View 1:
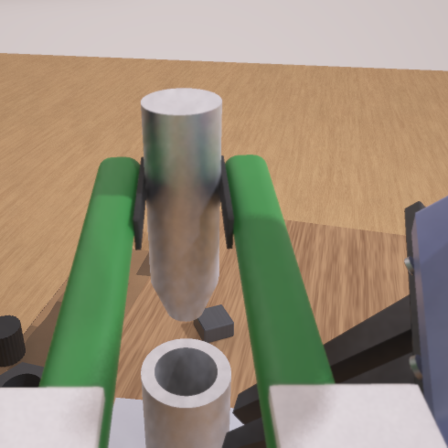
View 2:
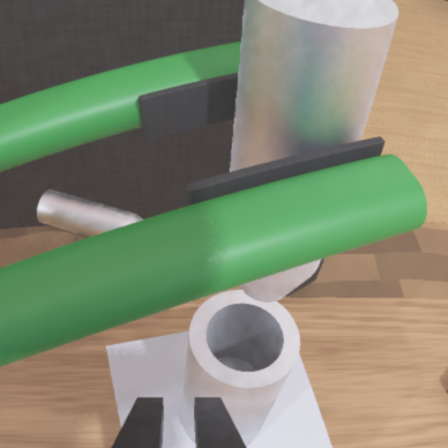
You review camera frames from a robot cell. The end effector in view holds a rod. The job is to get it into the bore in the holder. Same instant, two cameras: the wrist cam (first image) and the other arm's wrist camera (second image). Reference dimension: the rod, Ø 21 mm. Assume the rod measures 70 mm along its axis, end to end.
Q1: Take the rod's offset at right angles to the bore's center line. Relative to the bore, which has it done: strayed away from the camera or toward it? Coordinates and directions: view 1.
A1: away
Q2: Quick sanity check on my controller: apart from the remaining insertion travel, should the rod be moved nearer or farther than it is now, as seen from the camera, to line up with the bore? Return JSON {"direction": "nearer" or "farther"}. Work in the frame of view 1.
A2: {"direction": "nearer"}
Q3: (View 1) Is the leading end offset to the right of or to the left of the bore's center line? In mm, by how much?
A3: 0.1 mm right
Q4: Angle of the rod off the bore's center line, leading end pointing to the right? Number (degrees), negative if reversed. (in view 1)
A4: 0
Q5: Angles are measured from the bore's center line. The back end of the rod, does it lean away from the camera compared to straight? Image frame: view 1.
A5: No
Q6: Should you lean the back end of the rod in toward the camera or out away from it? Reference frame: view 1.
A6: away
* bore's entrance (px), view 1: (185, 370)
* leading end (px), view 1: (185, 308)
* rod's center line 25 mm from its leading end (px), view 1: (183, 243)
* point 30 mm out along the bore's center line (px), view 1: (184, 299)
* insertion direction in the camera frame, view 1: [0.02, 0.91, 0.42]
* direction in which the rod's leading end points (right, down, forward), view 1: [0.02, 0.89, 0.46]
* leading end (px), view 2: (264, 280)
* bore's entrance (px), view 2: (245, 336)
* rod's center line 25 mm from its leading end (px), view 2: (281, 206)
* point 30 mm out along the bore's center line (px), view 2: (264, 270)
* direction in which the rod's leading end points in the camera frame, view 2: [0.01, 0.47, 0.88]
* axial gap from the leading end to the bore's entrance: 25.6 mm
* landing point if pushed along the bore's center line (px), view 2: (248, 335)
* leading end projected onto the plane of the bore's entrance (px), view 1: (186, 368)
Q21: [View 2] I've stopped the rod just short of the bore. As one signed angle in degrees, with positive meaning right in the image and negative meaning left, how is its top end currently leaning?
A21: -2°
